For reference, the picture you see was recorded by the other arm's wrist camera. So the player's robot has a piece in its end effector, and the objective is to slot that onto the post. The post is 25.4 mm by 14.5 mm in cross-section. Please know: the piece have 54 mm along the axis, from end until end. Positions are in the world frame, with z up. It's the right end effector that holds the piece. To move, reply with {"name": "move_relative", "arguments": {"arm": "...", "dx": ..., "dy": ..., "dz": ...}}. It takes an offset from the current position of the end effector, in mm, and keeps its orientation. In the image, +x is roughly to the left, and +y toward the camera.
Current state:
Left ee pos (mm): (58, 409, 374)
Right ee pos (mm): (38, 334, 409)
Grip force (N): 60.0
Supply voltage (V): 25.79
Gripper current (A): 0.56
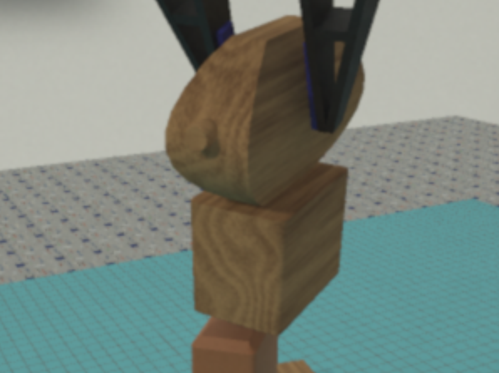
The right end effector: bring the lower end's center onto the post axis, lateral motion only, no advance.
{"name": "move_relative", "arguments": {"arm": "right", "dx": 7, "dy": 0, "dz": 0}}

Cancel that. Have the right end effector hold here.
{"name": "move_relative", "arguments": {"arm": "right", "dx": 0, "dy": 0, "dz": 0}}
